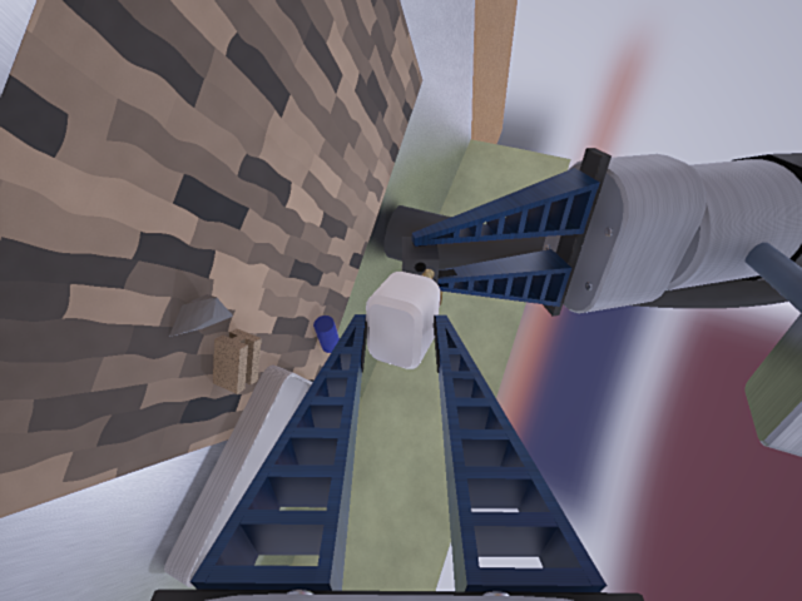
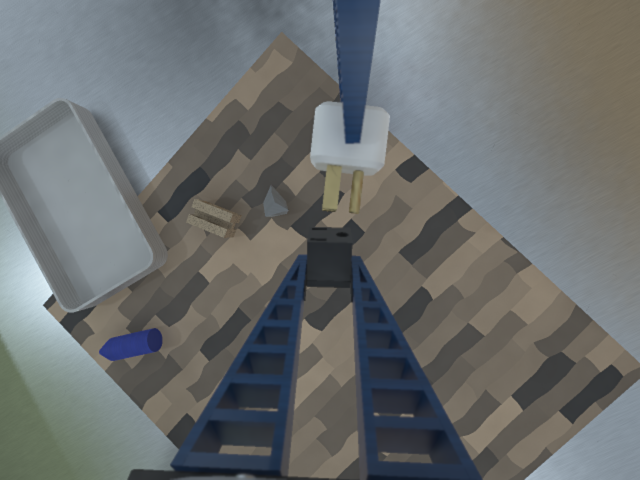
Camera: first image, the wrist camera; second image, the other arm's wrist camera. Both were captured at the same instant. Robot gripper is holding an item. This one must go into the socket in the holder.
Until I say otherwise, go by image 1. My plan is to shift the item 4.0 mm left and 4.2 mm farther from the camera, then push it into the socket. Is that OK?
Not yet. Tilt the item's back end 21.6 degrees right and 7.8 degrees farther from the camera, pivoting on its tip. Then make that move, and push it straight in.
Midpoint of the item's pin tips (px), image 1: (428, 284)
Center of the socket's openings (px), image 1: (419, 277)
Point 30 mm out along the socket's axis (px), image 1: (422, 315)
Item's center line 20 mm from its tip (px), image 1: (413, 305)
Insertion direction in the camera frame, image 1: [0.00, -0.61, 0.79]
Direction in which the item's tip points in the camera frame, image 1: [0.38, -0.49, 0.78]
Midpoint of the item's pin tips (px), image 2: (340, 211)
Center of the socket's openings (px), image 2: (329, 234)
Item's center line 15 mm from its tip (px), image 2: (344, 178)
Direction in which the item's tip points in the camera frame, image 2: [-0.11, 0.99, 0.04]
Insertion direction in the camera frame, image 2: [-0.01, 0.91, 0.41]
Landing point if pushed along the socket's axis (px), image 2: (339, 237)
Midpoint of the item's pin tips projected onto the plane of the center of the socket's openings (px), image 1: (427, 269)
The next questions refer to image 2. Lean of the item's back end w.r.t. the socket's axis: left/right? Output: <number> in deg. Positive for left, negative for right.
-4.6
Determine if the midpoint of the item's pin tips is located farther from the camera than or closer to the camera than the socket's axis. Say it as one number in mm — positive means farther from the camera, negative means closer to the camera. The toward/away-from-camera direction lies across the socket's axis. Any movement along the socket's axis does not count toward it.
-3.5
